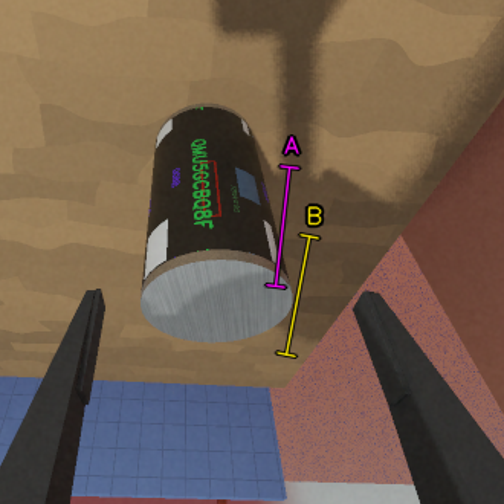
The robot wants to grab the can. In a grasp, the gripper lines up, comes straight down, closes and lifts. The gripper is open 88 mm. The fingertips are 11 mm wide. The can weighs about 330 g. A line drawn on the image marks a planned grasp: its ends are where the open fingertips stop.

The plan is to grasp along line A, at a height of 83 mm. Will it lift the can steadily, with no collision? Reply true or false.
false
